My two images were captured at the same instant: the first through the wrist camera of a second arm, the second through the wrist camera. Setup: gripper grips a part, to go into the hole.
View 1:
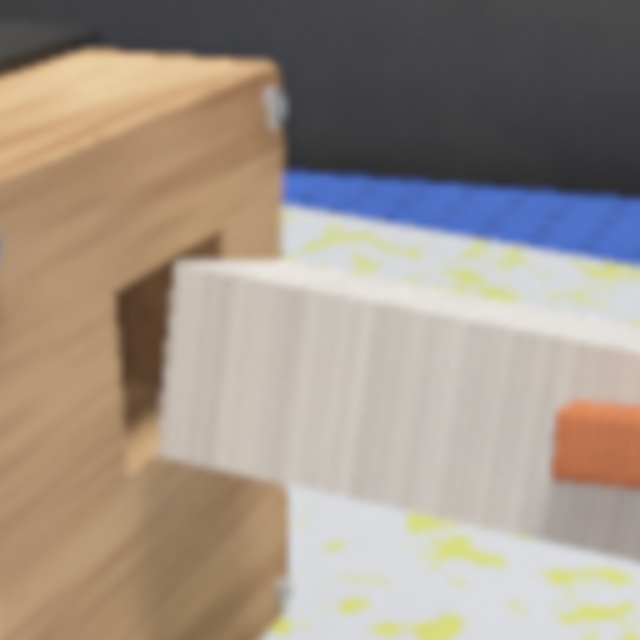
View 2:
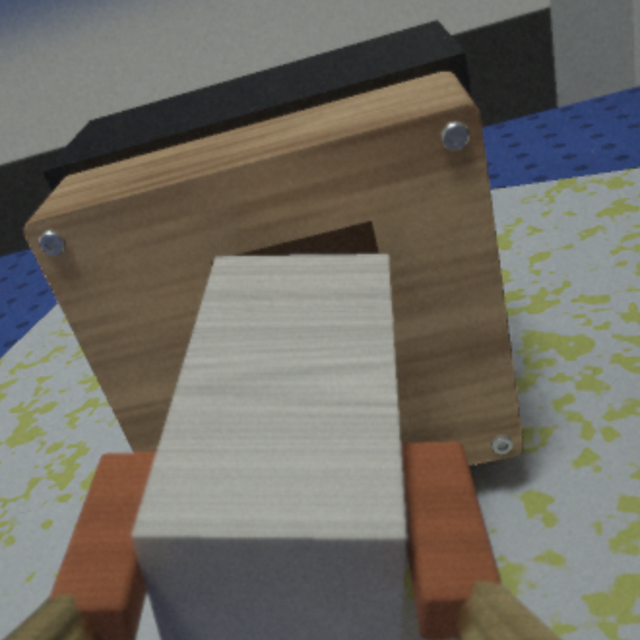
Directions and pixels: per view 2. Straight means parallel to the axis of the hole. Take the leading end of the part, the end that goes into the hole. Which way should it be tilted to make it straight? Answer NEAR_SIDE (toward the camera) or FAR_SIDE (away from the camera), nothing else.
FAR_SIDE
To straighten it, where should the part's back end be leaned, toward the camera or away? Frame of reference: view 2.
It should be leaned toward the camera.
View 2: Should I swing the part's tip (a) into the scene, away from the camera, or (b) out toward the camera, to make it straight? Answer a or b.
a
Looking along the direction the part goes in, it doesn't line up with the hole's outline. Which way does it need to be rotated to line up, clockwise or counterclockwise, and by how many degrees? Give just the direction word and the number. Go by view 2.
counterclockwise 12.7
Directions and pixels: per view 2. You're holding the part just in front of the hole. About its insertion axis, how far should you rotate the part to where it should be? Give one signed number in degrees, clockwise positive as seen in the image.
-12.7°
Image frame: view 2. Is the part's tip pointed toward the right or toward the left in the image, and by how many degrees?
Toward the right, 2.3°
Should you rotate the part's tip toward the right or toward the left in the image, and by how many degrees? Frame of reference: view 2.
Toward the left, 2.3°
